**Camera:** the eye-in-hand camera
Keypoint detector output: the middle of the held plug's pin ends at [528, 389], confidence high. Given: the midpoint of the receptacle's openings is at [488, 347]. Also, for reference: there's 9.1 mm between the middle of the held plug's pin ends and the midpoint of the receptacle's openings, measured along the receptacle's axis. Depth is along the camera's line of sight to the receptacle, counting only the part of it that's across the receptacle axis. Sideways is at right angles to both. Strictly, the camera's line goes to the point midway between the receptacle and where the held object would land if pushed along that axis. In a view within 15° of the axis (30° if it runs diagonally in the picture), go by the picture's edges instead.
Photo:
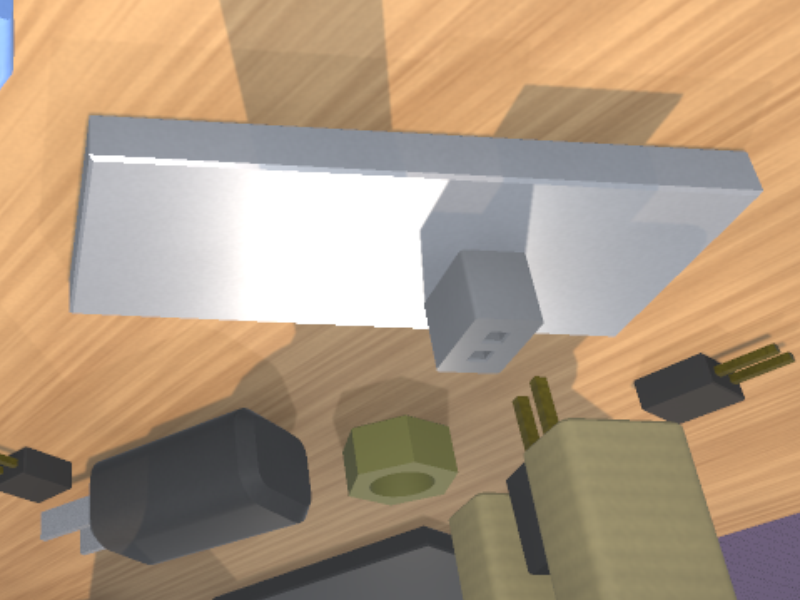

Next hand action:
Shift the held plug 0.004 m left and 0.004 m farther from the camera. Then push it straight in.
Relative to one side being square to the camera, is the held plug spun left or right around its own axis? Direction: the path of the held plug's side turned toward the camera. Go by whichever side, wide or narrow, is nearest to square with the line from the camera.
right
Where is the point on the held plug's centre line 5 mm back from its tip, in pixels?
[538, 423]
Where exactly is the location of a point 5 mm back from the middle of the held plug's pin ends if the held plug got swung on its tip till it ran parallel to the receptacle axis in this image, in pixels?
[537, 424]
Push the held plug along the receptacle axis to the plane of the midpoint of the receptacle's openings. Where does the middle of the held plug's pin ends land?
[513, 329]
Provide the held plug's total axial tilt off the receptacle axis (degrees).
2
